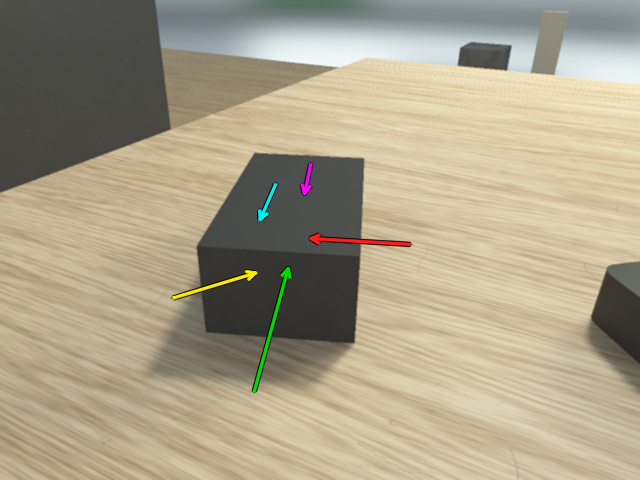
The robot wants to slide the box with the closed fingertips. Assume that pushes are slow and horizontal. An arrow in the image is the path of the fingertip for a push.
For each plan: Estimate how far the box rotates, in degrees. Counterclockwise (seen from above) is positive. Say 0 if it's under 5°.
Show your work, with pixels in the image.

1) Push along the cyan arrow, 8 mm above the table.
Center of mass: [296, 232]
Path: [275, 184] to [260, 219]
Looking along the push, its line passes 19 mm right of the center of mass.
Pushing on the right turns it counterclockwise.
Answer: 11
